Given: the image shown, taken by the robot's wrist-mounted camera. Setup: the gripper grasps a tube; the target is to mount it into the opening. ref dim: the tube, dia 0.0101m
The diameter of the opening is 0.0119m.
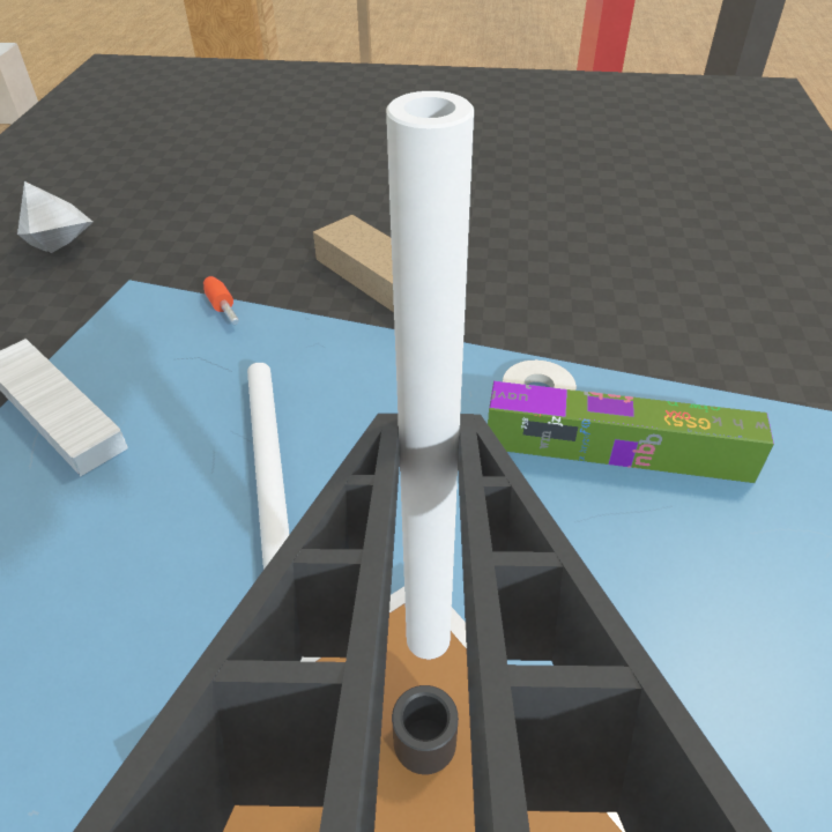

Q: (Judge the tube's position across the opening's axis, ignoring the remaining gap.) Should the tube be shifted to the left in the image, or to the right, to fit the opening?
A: It should be shifted to the left.
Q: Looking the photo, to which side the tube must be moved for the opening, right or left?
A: Left
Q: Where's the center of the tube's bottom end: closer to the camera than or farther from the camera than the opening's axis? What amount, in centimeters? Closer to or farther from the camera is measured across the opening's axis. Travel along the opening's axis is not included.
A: 0.2 cm farther
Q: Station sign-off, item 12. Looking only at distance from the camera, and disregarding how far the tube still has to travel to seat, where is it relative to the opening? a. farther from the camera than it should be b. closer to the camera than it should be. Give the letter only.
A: a
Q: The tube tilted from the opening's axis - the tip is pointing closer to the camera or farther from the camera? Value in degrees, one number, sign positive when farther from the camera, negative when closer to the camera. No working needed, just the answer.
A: 0.0
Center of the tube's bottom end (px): (428, 638)
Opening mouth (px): (425, 716)
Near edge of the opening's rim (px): (424, 739)
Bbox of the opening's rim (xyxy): [402, 694, 447, 739]
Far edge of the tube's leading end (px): (428, 619)
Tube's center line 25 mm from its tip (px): (428, 579)
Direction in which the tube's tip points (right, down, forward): [0.01, 0.71, 0.71]
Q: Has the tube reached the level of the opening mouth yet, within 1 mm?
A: No
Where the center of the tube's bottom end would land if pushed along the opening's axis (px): (427, 707)
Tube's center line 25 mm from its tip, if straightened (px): (428, 579)
